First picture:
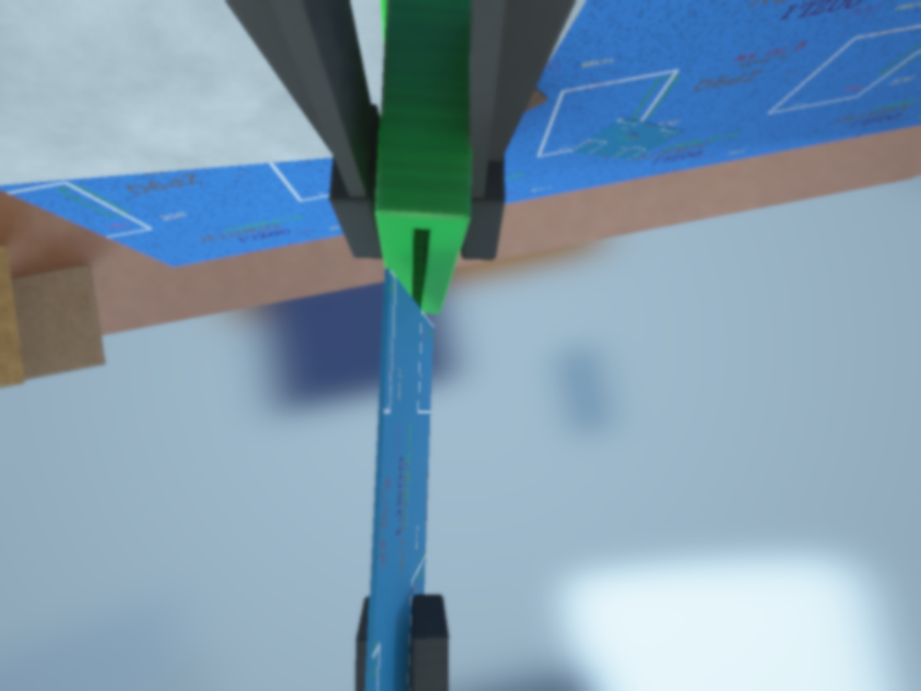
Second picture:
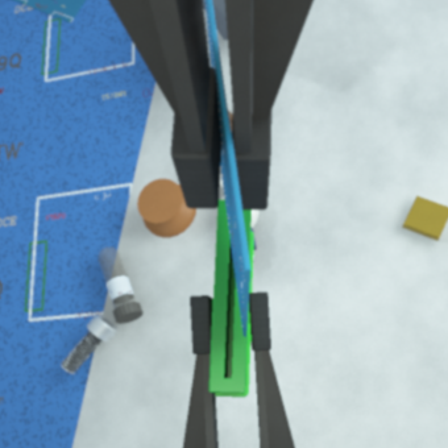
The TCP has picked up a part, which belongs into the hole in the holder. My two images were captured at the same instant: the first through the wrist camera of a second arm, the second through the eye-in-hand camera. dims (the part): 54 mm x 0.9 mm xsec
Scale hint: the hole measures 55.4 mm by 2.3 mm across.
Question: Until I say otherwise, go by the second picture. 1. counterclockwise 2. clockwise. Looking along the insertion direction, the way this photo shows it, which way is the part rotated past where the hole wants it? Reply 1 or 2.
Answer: 1
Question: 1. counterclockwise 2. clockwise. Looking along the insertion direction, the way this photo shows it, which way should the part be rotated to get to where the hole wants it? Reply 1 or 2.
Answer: 2
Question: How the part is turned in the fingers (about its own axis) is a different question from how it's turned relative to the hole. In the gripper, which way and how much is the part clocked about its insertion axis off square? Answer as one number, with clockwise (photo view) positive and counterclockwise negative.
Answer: -9.6°
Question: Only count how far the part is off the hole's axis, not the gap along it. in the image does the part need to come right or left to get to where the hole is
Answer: left
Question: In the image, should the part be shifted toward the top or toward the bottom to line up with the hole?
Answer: Toward the bottom
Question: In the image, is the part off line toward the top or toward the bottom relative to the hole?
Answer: Toward the top
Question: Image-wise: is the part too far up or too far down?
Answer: Too far up
